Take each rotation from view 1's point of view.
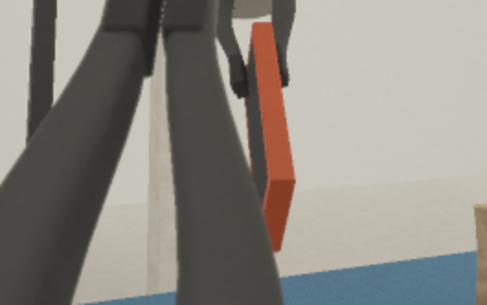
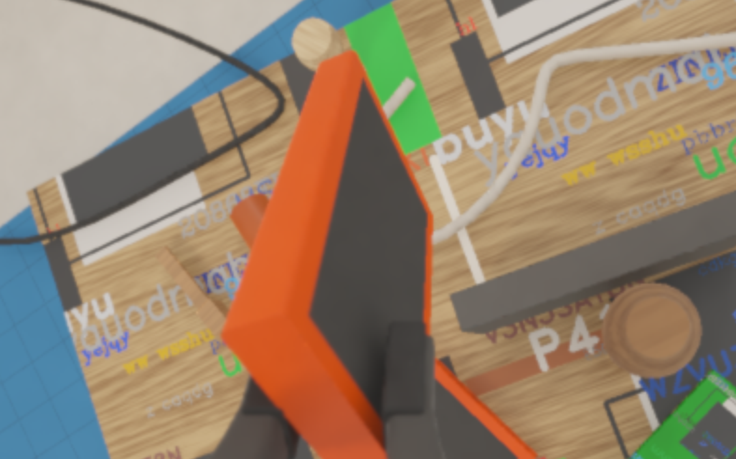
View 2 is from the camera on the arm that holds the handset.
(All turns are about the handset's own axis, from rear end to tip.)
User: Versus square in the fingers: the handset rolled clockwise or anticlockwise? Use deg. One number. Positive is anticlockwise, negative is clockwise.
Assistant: -21
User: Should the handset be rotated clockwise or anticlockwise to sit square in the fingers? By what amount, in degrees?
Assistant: 21° anticlockwise
